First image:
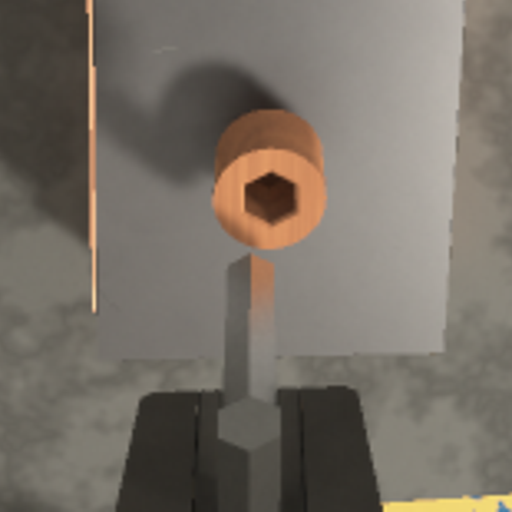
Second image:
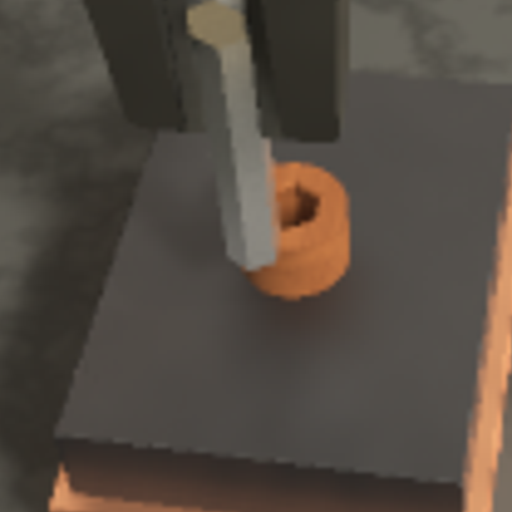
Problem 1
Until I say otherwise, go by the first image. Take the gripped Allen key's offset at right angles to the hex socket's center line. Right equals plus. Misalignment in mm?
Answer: -2.2 mm

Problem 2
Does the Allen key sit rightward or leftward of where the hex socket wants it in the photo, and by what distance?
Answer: Leftward, 2.2 mm

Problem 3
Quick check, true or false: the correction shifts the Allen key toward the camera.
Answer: True
